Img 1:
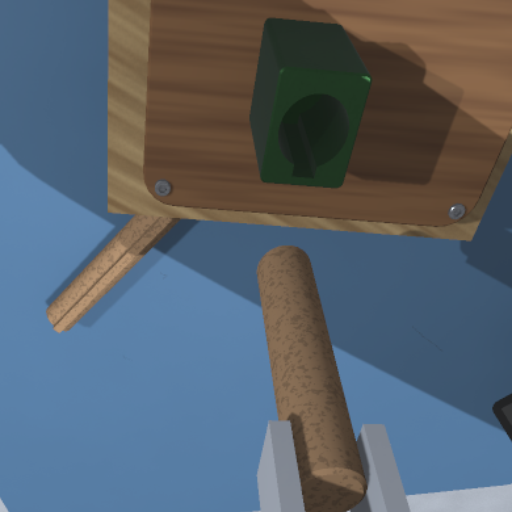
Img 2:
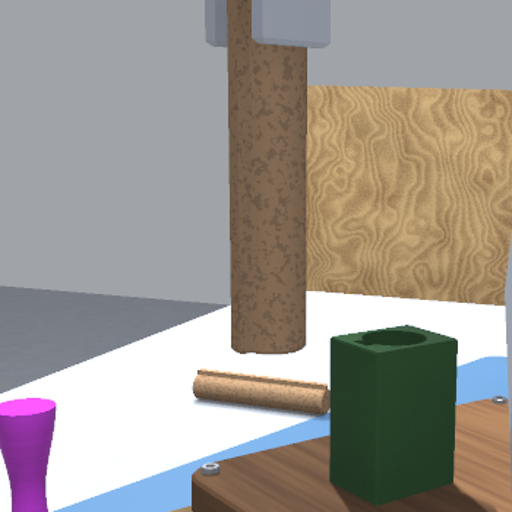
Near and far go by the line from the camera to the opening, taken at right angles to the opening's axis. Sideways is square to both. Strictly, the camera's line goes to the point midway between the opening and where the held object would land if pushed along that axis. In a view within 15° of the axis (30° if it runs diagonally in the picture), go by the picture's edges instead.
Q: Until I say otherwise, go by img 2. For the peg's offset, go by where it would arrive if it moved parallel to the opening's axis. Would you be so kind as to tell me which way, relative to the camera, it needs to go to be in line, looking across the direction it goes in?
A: Away from the camera
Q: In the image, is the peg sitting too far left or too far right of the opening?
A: Left
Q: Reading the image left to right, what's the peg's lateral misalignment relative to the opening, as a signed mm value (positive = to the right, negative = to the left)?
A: -25.0 mm
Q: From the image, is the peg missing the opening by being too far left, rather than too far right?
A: Yes
